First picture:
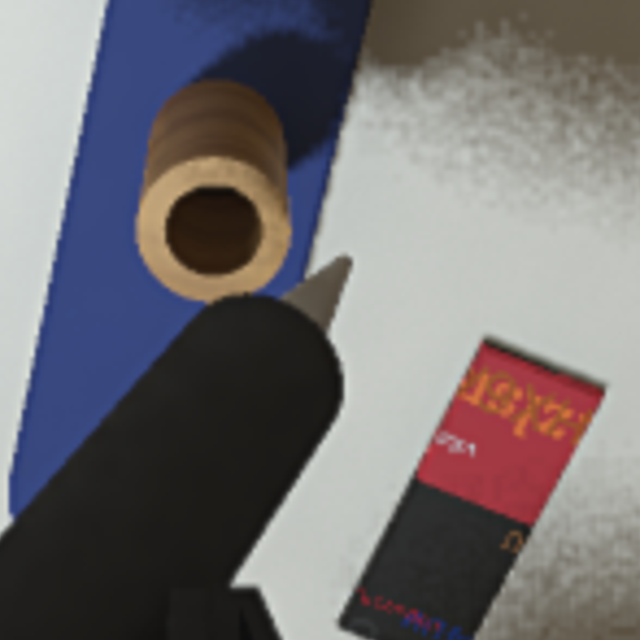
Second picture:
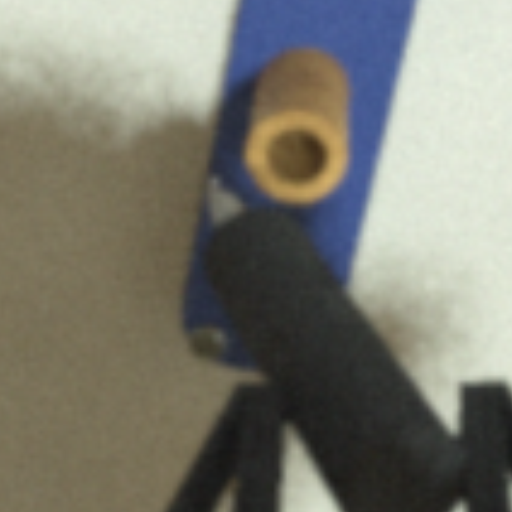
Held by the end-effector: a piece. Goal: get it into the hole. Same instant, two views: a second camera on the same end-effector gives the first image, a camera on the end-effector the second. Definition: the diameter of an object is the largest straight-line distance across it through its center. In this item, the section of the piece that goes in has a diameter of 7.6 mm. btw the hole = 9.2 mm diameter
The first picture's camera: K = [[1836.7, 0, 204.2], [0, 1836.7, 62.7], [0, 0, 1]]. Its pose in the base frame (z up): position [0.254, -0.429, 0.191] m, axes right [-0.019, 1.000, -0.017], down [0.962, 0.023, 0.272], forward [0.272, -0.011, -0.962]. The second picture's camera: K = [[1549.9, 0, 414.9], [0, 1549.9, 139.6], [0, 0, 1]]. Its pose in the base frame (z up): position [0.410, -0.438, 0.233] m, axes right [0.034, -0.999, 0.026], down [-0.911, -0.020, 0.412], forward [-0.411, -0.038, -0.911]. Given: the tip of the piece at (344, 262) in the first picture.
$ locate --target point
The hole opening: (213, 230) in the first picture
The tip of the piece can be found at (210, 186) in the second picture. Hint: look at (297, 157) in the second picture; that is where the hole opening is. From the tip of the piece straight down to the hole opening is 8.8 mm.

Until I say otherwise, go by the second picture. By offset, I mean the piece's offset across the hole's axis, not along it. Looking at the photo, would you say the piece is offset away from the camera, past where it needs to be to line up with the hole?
Yes
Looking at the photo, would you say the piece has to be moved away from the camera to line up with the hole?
No
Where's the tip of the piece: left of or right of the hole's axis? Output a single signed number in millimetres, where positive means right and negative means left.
-11.4
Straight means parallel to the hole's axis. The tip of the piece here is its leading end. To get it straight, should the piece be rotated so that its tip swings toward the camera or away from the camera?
Toward the camera
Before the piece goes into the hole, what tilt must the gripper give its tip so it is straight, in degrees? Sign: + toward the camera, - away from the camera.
+5°
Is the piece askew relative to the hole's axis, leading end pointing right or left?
Left
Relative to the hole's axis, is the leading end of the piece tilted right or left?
Left
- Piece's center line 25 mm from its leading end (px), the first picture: (249, 387)
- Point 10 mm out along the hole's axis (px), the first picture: (212, 271)
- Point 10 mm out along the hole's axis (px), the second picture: (293, 187)
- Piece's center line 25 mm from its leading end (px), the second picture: (260, 263)
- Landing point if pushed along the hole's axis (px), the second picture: (216, 159)
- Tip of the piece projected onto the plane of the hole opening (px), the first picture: (338, 227)
